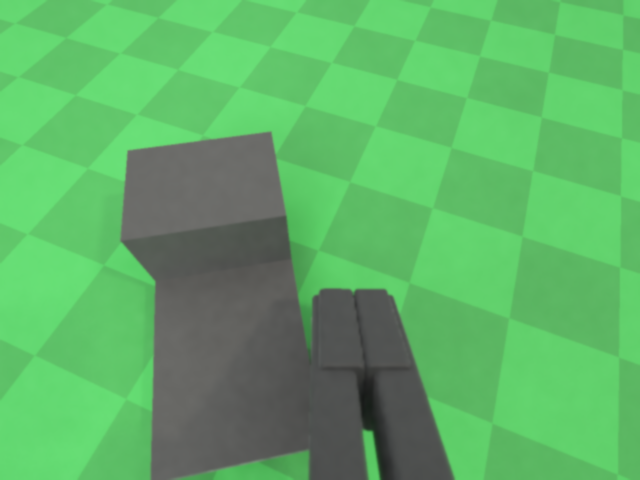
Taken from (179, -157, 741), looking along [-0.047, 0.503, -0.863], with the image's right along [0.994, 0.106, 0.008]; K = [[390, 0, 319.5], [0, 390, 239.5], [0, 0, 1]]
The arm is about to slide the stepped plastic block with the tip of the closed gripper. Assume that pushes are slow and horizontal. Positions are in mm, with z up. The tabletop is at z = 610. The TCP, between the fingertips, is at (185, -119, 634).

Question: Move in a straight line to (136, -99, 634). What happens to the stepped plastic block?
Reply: It slides along with almost no turn.
